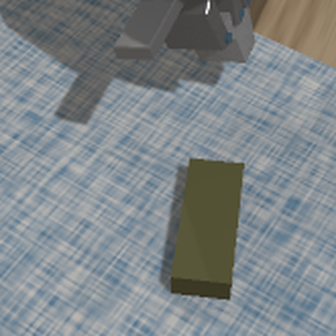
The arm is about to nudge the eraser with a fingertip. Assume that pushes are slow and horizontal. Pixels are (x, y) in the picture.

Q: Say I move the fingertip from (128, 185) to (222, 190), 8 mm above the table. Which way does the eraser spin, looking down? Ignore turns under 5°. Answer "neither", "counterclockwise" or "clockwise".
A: clockwise
